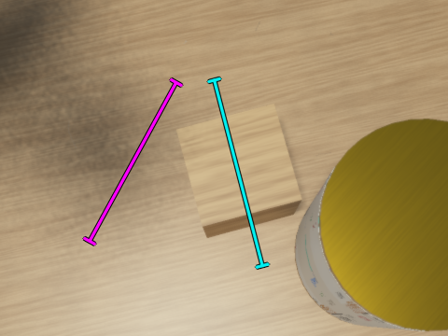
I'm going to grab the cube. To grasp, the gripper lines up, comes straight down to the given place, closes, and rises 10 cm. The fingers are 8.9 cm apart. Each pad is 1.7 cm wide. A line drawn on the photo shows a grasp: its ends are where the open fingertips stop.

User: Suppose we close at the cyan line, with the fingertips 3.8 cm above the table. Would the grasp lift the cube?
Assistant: Yes
